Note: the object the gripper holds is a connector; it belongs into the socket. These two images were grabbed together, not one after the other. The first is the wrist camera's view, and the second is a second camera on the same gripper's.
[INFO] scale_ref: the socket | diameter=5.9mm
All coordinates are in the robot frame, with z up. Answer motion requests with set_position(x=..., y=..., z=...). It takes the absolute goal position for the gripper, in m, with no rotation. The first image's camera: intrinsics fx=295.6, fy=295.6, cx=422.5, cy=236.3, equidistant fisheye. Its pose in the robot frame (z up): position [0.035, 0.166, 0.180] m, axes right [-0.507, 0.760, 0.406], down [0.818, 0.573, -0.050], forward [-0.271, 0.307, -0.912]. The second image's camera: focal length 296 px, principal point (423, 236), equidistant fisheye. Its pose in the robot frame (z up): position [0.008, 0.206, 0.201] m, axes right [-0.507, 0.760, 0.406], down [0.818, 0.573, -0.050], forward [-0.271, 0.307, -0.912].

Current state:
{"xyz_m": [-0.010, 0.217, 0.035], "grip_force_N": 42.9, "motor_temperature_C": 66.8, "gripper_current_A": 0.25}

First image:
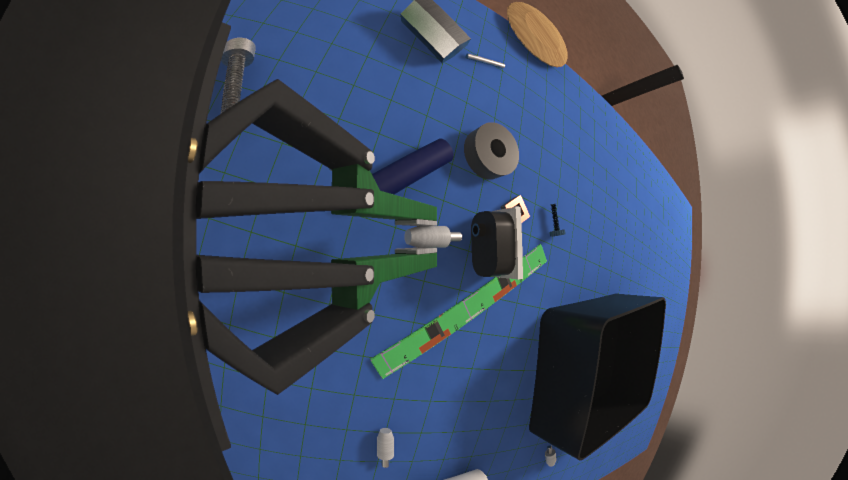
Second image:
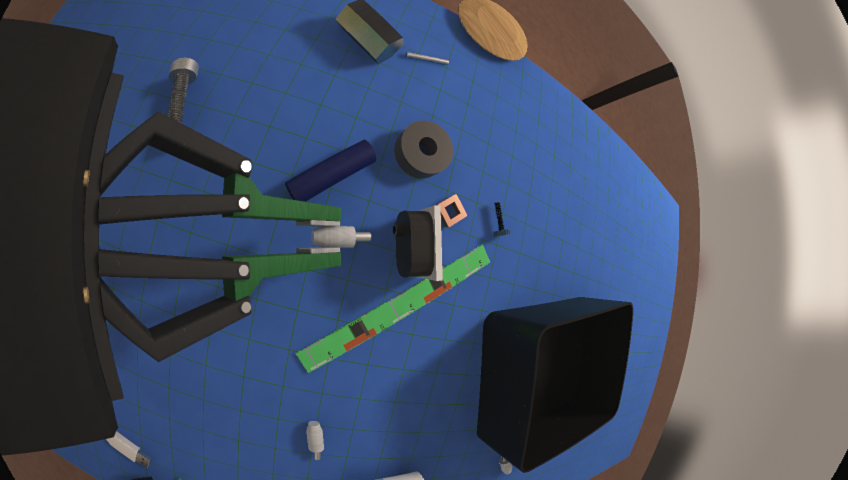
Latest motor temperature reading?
66.8 C
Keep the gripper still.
set_position(x=-0.010, y=0.217, z=0.035)
